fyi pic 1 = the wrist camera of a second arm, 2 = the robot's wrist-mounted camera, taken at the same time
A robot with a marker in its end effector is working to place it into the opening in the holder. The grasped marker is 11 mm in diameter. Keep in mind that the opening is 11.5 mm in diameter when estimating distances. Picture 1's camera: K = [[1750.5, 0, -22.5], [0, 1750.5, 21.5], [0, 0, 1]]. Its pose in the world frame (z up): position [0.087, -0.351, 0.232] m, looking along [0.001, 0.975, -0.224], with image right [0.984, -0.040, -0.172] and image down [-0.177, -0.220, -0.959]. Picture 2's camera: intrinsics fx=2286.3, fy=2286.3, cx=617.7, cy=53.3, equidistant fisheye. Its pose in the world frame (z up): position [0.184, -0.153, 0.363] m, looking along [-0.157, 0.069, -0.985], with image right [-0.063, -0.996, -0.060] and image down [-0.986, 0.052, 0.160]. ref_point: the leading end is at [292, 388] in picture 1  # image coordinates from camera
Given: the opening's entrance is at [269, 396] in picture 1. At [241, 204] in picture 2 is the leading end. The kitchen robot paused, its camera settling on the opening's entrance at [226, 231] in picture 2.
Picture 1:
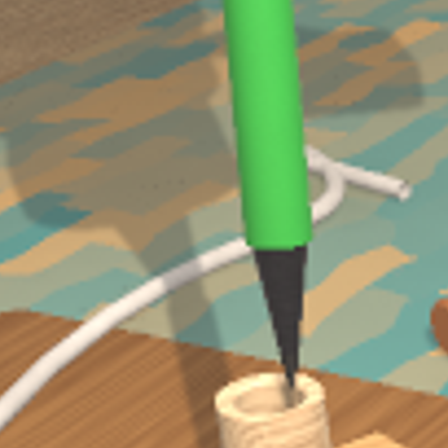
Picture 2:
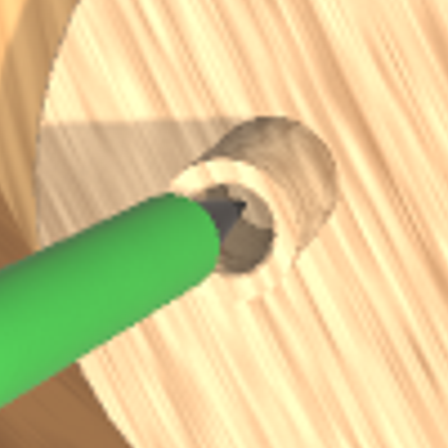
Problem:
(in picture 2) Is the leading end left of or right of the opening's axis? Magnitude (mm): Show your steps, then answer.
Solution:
Leading end at [241, 204], opening at [226, 231]
Gap along the axis ≈ 2.1 mm
Pushed straight in, it lands at [245, 201]
Its miss has a component of 20.4 px right
Scale that way ≈ 8.03 px/mm
Offset = 20.4 / 8.03 = 2.5 mm
Answer: right, 2.5 mm

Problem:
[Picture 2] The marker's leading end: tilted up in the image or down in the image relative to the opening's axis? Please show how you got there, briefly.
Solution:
Leading end at [241, 204]
50 mm back along its center line: [89, 288]
If it were straight, that would be at [132, 318]
The difference has a component of 27.9 px up in the image
At about 9.73 px/mm, that's 27.9 / 9.73 = 2.9 mm
Its rear end leans asin(2.9 / 50) = 3° that way, so its leading end points down in the image
Answer: down

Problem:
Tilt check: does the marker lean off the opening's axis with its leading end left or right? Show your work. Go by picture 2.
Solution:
Leading end at [241, 204]
50 mm back along its center line: [89, 288]
If it were straight, that would be at [132, 318]
The difference has a component of 42.1 px left
At about 9.63 px/mm, that's 42.1 / 9.63 = 4.4 mm
Its rear end leans asin(4.4 / 50) = 5° that way, so its leading end points right
Answer: right

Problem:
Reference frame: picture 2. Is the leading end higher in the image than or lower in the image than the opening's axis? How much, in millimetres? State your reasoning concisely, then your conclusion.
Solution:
Leading end at [241, 204], opening at [226, 231]
Gap along the axis ≈ 2.1 mm
Pushed straight in, it lands at [245, 201]
Its miss has a component of 30.6 px up in the image
Scale that way ≈ 8.05 px/mm
Offset = 30.6 / 8.05 = 3.8 mm
Answer: higher, 3.8 mm

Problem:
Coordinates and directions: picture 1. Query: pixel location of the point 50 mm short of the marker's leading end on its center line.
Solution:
[265, 88]

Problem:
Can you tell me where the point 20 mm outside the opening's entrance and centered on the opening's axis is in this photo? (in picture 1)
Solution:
[252, 284]

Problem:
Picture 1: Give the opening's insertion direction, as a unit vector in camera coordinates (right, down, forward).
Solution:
[0.17, 0.96, 0.22]

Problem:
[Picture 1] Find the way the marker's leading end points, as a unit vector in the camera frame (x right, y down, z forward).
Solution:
[0.11, 0.98, 0.14]

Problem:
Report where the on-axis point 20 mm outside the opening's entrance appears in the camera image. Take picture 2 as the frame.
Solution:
[186, 272]

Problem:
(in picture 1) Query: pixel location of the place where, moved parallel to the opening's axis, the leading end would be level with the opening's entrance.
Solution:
[294, 400]

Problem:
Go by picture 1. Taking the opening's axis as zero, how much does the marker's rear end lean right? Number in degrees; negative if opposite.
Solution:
3
